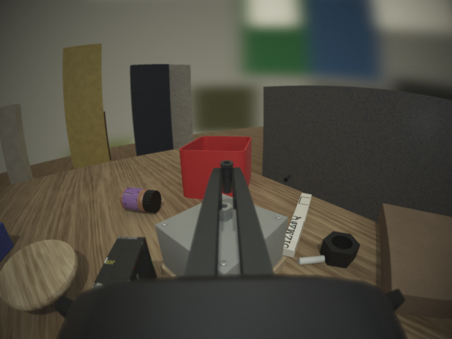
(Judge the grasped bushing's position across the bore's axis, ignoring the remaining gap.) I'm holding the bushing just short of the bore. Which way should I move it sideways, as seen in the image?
Left.
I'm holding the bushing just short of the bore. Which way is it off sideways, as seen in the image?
Right.
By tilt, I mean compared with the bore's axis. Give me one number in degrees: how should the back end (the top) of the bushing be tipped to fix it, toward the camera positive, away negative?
-6°
